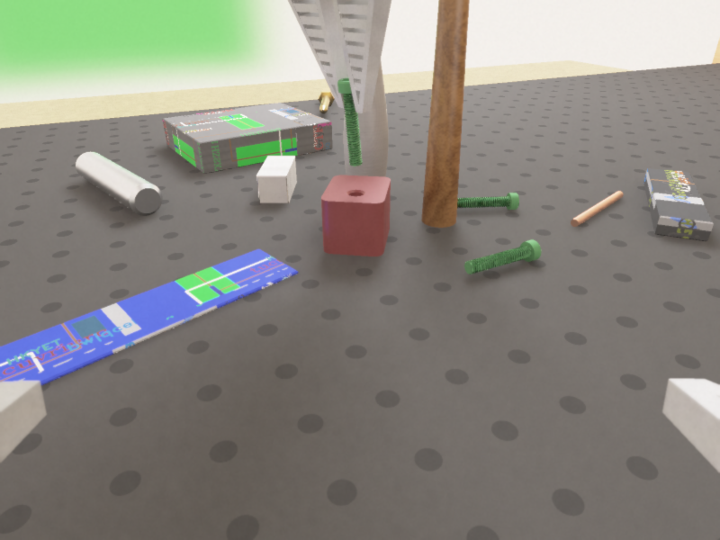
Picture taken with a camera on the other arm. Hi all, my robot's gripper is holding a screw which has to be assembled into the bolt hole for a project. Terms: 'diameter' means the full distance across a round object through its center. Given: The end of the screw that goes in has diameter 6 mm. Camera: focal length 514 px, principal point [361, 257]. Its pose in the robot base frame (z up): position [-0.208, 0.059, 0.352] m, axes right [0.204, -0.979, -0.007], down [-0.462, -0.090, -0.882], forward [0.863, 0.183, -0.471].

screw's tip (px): [355, 164]
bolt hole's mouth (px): [355, 193]
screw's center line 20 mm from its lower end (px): [351, 120]
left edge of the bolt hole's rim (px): [348, 193]
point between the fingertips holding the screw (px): [354, 108]
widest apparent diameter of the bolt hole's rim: 15 px
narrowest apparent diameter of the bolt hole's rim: 5 px
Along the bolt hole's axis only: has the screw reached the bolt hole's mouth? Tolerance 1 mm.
no
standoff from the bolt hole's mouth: 13 mm
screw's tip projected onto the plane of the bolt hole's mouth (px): [356, 191]
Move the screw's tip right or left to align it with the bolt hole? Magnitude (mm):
0 mm
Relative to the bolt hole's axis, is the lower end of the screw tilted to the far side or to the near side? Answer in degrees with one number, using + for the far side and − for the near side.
+3
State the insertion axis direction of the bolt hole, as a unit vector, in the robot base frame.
[0.00, 0.00, -1.00]
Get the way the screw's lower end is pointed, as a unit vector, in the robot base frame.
[0.06, -0.06, -1.00]
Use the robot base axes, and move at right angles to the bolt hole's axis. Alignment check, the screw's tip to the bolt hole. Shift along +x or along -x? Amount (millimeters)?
2 mm -x
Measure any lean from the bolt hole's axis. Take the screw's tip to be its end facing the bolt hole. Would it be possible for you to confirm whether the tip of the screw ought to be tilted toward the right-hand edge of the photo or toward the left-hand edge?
It ought to be tilted toward the left-hand edge.
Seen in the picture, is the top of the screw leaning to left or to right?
left
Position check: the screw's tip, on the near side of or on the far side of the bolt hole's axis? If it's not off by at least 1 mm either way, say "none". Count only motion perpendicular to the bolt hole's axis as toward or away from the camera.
far side
